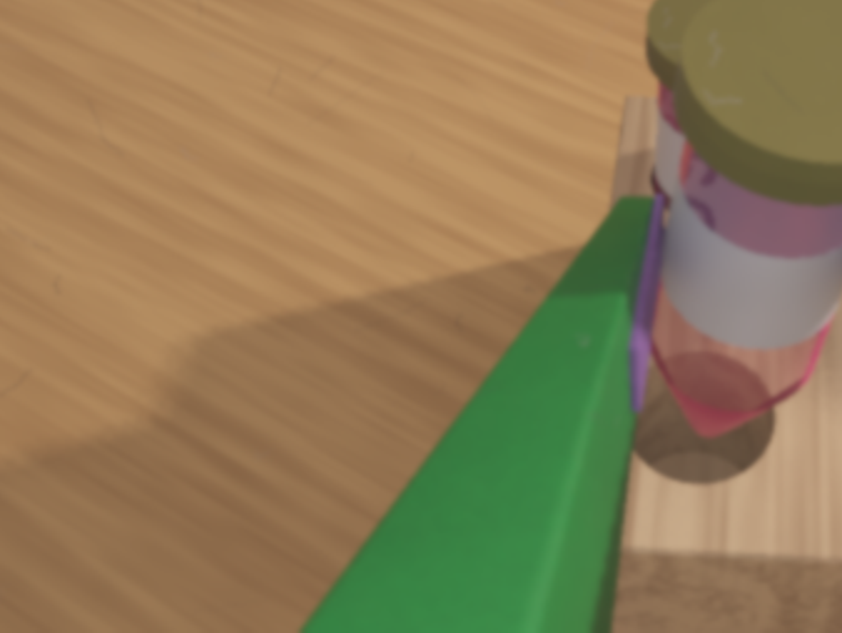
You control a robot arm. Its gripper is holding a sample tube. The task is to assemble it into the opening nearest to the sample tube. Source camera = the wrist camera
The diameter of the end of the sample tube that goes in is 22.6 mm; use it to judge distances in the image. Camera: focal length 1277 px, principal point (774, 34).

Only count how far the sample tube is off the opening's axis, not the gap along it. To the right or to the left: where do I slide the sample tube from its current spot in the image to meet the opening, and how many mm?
To the left, 1.4 mm
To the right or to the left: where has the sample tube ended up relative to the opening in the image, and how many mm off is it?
To the right, 1.4 mm
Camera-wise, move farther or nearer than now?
Farther
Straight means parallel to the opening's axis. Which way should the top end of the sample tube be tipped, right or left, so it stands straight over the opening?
It should be tipped left.
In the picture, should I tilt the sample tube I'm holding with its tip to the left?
No
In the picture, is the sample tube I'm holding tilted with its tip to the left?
Yes
